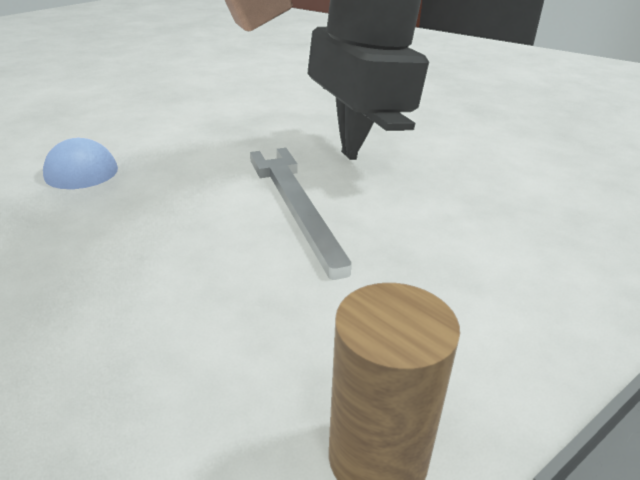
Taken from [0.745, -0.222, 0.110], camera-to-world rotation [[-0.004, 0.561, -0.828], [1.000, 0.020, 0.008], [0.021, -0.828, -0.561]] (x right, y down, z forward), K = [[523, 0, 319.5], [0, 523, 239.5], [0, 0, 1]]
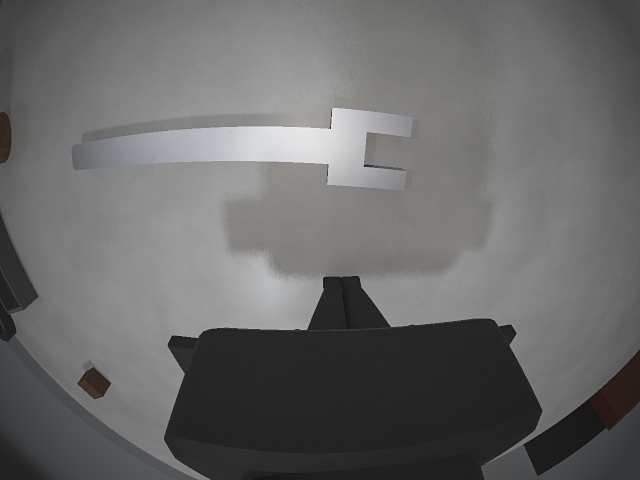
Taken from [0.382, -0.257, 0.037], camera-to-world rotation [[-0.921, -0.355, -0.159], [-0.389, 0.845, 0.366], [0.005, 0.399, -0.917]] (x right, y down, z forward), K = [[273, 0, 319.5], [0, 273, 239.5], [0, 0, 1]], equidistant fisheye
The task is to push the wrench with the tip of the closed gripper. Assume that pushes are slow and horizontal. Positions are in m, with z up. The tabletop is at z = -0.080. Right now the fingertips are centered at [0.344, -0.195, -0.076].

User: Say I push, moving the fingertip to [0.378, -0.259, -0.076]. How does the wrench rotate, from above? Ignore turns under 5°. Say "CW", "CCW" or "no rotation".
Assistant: CCW

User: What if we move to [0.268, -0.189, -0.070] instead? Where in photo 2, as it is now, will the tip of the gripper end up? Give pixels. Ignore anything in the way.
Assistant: [453, 334]

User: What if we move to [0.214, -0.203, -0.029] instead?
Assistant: [547, 373]
